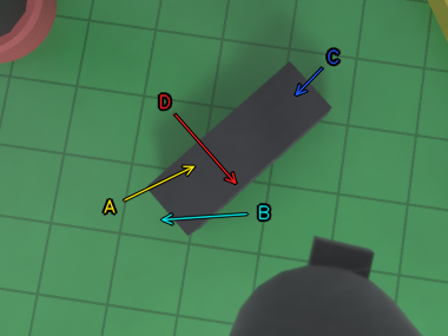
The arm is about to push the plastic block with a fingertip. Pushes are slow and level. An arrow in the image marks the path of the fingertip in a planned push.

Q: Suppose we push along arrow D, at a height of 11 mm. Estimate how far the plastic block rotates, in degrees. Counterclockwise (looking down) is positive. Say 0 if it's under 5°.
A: 34
